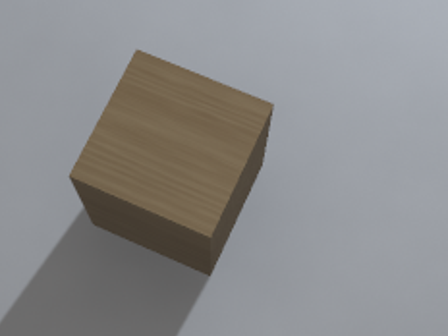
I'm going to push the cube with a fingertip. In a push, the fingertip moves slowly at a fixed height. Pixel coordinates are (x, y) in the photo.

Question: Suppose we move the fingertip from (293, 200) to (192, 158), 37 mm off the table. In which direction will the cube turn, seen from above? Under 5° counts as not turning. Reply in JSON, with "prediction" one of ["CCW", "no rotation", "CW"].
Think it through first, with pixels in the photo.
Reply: In the photo, it goes mostly left.
The center of mass is at (175, 169). Projected to the push's height, it's at (173, 151).
The push's line passes through the center of mass.
Pushing left, through the center of mass, slides it with almost no turn.
Answer: {"prediction": "no rotation"}
